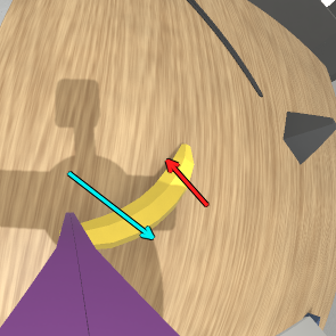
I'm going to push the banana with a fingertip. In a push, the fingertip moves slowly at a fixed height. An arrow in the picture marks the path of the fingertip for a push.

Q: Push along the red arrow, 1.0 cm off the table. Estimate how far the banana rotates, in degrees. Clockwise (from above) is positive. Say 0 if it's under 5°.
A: -23
